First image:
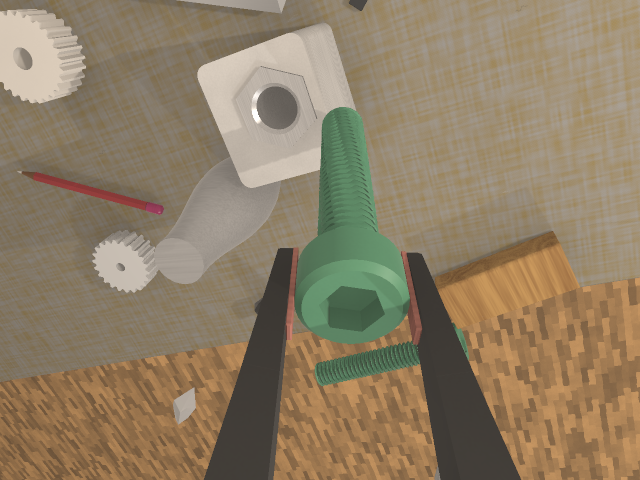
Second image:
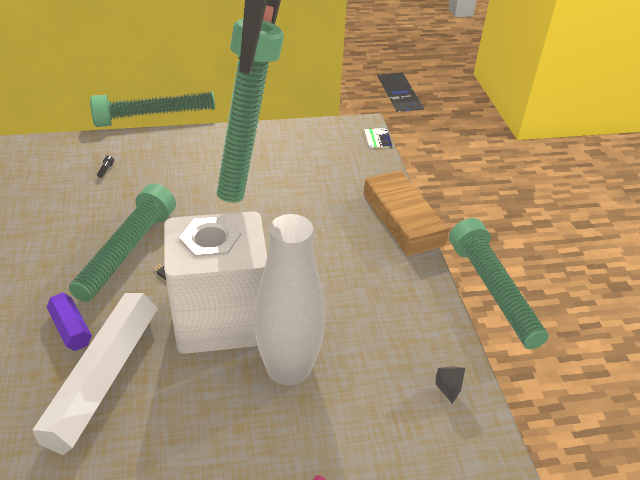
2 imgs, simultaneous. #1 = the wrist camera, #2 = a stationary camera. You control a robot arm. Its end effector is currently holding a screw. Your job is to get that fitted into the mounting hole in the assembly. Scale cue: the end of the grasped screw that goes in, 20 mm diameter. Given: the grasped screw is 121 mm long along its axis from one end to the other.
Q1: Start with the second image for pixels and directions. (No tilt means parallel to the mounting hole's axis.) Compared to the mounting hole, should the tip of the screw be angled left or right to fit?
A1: Right.
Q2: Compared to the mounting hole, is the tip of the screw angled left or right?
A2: Left.
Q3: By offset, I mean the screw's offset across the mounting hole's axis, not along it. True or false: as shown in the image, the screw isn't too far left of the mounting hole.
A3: True
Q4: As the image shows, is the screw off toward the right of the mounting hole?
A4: Yes
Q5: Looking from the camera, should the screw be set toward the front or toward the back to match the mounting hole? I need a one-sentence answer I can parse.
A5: It should be set toward the front.
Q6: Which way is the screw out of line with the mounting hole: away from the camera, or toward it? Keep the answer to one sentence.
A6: It is out of line away from the camera.
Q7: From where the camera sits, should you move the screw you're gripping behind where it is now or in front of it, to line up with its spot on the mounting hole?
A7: In front
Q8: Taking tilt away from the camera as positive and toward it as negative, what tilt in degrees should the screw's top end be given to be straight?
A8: -7°
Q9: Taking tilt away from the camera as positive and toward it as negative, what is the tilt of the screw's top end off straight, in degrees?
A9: +7°
